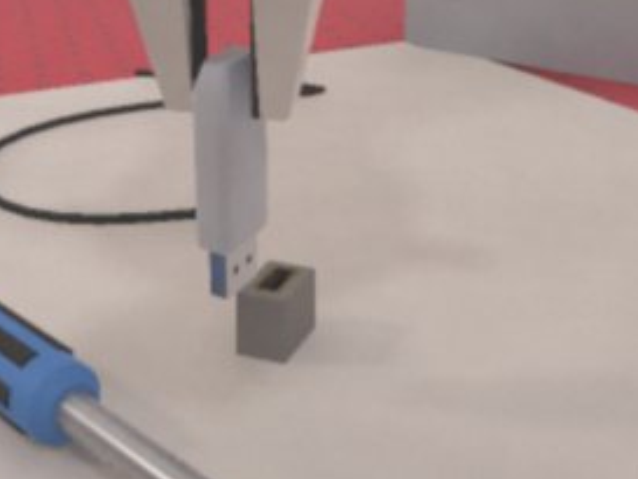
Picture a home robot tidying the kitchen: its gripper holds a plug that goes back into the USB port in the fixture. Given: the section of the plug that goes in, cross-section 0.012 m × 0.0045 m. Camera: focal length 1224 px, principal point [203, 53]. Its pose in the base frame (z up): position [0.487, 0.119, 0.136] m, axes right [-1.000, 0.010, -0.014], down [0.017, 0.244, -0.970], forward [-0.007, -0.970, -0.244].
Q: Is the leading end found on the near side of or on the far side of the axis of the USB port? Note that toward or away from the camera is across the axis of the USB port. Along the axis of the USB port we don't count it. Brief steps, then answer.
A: Leading end at [234, 285], USB port at [276, 279]
Gap along the axis ≈ 9.0 mm
Pushed straight in, it lands at [234, 323]
Its miss has a component of 44.7 px to the near side
Scale that way ≈ 1.98 px/mm
Offset = 44.7 / 1.98 = 22.6 mm
Answer: Near side
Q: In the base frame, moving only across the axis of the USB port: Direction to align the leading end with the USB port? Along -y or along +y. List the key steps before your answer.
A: Move right ≈ 9.3 mm, along [-1.00, 0.05, 0.00]
Move to the far side ≈ 22.6 mm, along [-0.05, -1.00, 0.00]
y: 9.3 × 0.05 + 22.6 × -1.0 = -22.1 mm
Answer: -y
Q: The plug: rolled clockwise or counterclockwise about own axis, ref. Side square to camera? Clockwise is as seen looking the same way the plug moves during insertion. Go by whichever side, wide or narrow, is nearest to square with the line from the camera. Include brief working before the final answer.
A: Across its leading end, its midline runs from [225, 282] to [243, 287]
Square to the camera, that would run from [223, 285] to [244, 284]
So it's rolled about 33° clockwise
Answer: Clockwise
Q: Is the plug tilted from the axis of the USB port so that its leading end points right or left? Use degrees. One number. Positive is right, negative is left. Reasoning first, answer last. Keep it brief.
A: Leading end at [234, 285]
50 mm back along its center line: [229, 64]
If it were straight, that would be at [232, 56]
The difference has a component of 2.3 px left
At about 5.0 px/mm, that's 2.3 / 5.0 = 0.5 mm
Its back end leans asin(0.5 / 50) = 1° that way, so its leading end points right
Answer: 1
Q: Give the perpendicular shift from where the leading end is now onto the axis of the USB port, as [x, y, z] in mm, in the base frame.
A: [-10.5, -22.1, 0.0]
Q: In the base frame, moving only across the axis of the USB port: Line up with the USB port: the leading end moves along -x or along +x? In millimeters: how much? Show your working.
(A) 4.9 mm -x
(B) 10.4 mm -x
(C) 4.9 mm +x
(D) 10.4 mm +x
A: Move right ≈ 9.3 mm, along [-1.00, 0.05, 0.00]
Move to the far side ≈ 22.6 mm, along [-0.05, -1.00, 0.00]
x: 9.3 × -1.0 + 22.6 × -0.05 = -10.4 mm
Answer: B
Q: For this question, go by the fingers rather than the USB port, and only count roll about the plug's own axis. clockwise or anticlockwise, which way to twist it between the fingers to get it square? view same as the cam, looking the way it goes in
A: anticlockwise
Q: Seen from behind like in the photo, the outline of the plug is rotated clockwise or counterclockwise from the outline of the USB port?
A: clockwise
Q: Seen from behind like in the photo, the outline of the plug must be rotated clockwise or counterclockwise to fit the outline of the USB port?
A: counterclockwise
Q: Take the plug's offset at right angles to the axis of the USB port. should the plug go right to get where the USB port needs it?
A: yes
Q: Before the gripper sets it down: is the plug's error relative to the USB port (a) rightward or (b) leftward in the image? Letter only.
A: b
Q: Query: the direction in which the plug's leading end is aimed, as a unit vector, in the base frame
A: [-0.01, -0.10, -0.99]
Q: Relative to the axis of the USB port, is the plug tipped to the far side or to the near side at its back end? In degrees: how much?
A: Near side, 6°
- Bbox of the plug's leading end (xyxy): [209, 269, 257, 301]
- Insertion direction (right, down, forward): [0.01, 0.97, 0.24]
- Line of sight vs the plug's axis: 59°
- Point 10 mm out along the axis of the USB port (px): [276, 238]
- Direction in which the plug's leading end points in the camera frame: [0.03, 0.94, 0.34]
